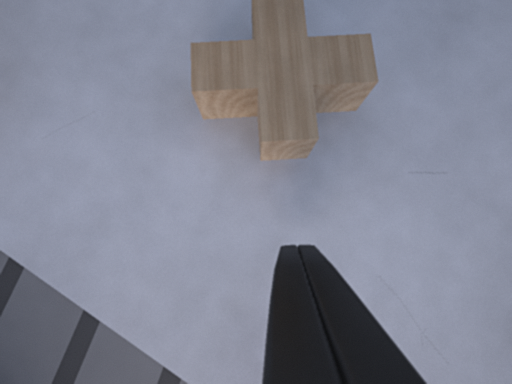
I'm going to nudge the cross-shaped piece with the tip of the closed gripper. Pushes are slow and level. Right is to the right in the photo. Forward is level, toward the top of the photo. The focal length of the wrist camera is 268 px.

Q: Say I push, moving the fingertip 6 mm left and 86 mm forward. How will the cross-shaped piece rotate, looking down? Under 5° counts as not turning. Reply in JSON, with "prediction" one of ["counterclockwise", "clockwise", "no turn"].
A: {"prediction": "no turn"}

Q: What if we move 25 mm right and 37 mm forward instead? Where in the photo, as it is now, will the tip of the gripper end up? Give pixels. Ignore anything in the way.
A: (349, 166)

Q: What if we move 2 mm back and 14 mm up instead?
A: (302, 256)
